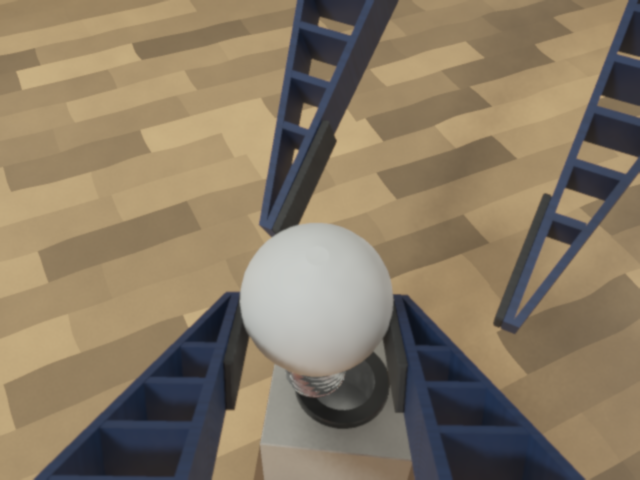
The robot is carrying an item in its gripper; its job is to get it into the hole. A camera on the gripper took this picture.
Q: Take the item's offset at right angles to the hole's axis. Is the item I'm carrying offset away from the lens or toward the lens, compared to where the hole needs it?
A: It's offset away from the lens.
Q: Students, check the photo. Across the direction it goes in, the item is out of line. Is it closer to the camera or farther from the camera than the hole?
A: Farther
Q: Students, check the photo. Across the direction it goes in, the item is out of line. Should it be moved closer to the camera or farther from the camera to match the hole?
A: Closer
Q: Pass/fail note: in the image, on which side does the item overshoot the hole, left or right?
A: Left
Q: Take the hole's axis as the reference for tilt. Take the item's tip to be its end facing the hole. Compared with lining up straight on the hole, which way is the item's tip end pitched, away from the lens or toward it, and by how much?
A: Away from the lens, 5°
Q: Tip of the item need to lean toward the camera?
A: Yes
